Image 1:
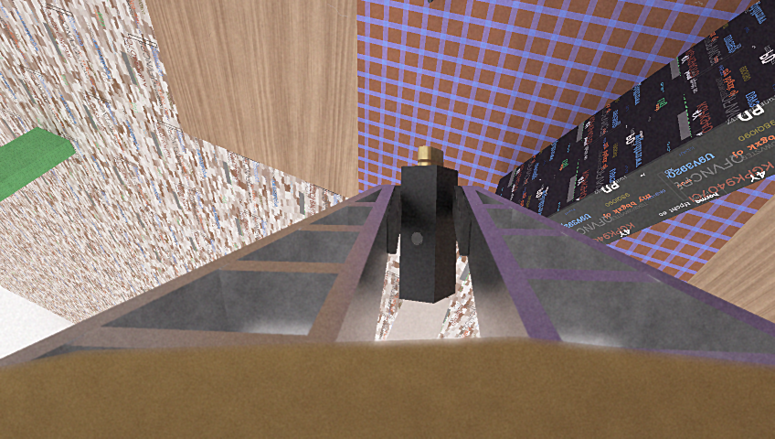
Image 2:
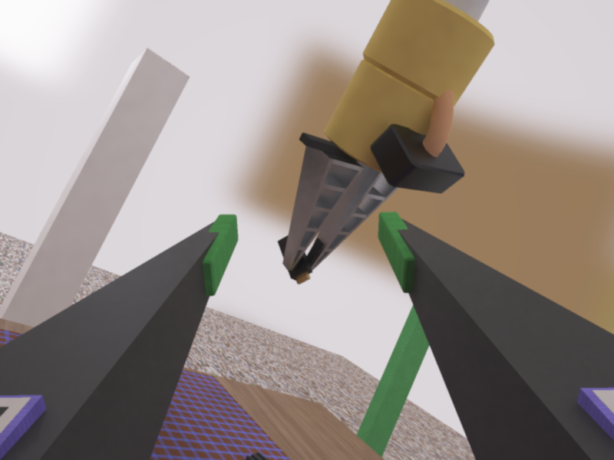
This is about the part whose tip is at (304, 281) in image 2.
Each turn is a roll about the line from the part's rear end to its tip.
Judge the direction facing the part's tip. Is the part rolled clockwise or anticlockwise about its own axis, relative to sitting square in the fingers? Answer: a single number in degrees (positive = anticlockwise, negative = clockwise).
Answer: -24
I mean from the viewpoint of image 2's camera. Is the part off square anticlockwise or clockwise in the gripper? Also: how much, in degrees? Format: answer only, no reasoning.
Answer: clockwise, 24°
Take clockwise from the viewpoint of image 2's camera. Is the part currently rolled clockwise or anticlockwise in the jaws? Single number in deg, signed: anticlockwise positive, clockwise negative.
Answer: -24
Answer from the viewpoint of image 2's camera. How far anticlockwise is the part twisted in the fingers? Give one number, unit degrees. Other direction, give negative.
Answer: -24
